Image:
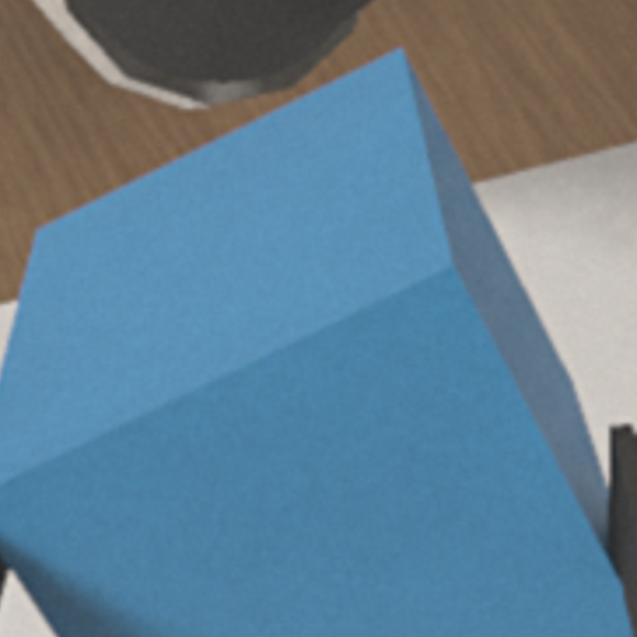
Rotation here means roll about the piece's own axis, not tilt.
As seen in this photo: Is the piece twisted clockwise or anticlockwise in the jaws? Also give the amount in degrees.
Anticlockwise, 25°
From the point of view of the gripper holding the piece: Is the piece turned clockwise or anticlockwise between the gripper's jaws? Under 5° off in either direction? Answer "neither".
Anticlockwise
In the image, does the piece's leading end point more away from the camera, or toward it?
Away
